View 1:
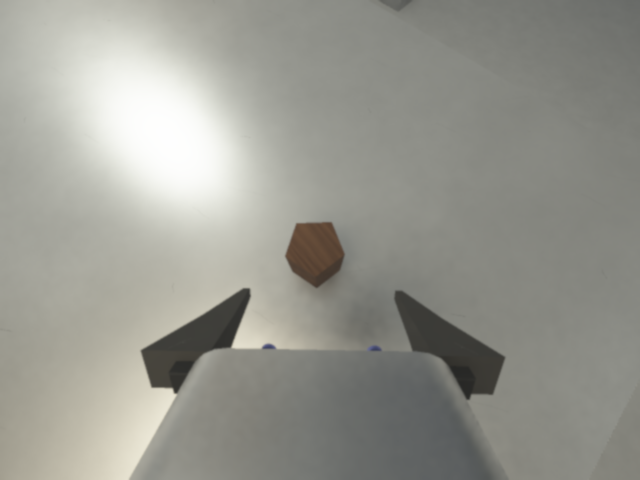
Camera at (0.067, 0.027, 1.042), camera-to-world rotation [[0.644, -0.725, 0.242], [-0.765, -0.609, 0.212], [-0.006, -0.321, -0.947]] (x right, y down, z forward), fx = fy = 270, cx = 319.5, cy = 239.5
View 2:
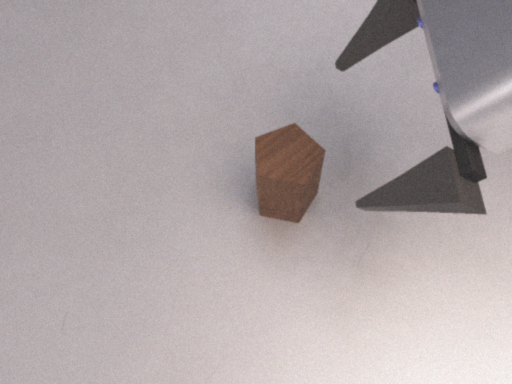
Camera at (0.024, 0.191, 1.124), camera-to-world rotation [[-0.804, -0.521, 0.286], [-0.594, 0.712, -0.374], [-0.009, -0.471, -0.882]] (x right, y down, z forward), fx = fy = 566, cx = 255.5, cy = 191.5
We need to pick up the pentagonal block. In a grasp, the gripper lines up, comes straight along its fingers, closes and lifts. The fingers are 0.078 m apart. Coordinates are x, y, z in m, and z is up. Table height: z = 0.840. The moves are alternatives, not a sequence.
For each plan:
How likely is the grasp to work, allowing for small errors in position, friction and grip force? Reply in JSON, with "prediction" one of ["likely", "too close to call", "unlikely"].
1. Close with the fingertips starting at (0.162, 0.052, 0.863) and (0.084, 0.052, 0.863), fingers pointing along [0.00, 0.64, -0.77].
{"prediction": "too close to call"}
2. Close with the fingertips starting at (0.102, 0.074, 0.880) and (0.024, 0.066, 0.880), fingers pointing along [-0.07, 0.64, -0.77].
{"prediction": "unlikely"}
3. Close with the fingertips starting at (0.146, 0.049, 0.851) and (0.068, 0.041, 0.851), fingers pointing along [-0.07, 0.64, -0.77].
{"prediction": "unlikely"}
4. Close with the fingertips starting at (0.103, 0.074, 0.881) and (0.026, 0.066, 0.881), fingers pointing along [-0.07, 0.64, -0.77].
{"prediction": "unlikely"}
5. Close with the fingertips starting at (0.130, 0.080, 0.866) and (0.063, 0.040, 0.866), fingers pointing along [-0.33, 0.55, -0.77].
{"prediction": "likely"}
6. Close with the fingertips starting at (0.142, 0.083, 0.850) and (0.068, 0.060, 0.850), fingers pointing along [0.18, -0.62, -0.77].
{"prediction": "likely"}
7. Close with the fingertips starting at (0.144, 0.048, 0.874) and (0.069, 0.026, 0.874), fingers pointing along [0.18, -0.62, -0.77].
{"prediction": "unlikely"}
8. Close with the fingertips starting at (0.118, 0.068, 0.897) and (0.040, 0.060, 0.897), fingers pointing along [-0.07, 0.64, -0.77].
{"prediction": "unlikely"}
